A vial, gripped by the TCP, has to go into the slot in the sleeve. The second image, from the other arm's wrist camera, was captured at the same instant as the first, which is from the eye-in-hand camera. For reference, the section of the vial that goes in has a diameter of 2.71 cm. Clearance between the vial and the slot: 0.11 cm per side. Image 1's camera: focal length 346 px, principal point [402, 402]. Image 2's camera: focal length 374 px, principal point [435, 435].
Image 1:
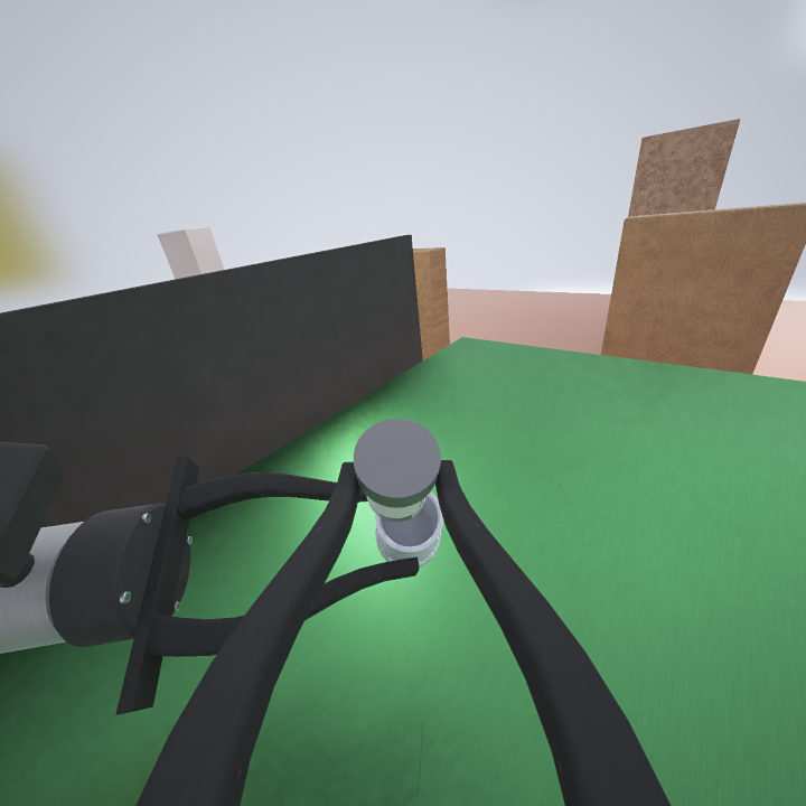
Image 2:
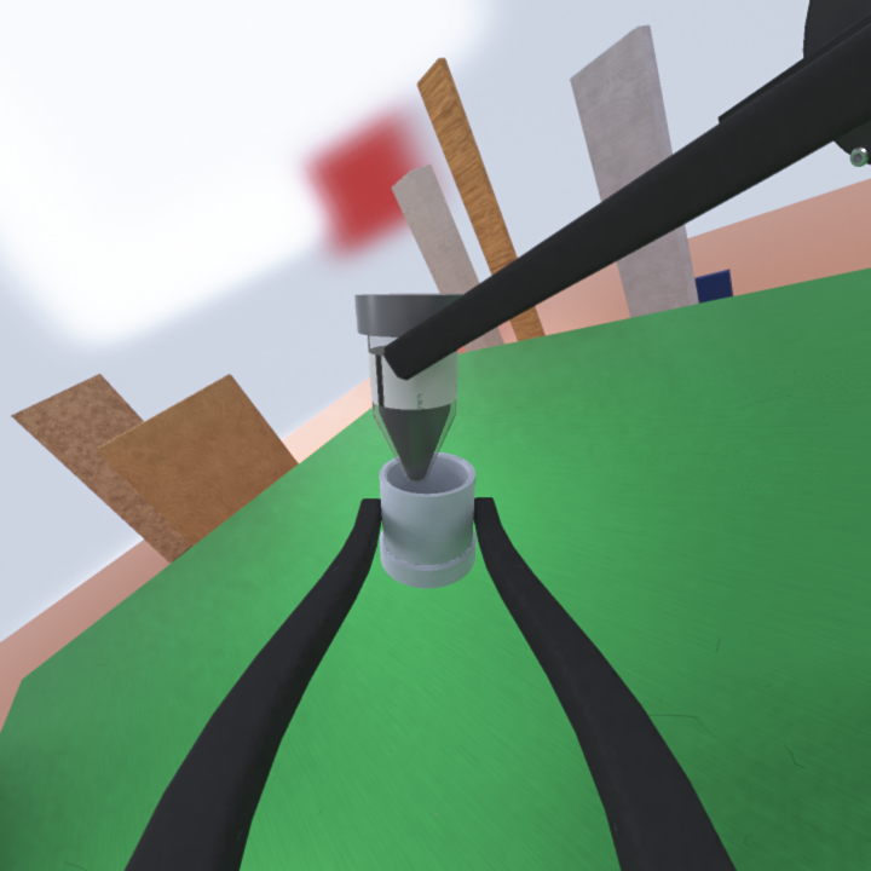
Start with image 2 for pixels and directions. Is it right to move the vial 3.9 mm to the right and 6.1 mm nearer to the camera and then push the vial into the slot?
Not yet. That move goes the wrong way. Shift the vial 3.9 mm to the right and 6.1 mm further from the camera. Then push it straight in.
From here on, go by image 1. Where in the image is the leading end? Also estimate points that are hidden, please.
[396, 509]
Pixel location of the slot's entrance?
[409, 515]
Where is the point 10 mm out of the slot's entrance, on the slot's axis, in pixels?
[409, 509]
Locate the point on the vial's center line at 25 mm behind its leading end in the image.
[396, 491]
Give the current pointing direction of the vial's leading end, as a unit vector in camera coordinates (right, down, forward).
[-0.02, 0.59, 0.81]
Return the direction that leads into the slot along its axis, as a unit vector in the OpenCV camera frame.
[-0.01, 0.58, 0.81]
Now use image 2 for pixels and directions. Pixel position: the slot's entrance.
[427, 471]
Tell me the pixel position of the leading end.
[416, 478]
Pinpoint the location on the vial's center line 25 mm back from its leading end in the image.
[414, 410]
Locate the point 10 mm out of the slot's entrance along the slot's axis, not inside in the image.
[427, 446]
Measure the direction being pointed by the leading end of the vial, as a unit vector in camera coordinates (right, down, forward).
[0.01, 0.93, 0.37]
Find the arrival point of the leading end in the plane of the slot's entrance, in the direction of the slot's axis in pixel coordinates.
[416, 479]
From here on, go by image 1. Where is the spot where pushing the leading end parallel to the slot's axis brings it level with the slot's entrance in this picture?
[396, 510]
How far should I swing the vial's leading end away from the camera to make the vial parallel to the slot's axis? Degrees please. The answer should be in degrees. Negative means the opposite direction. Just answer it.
1
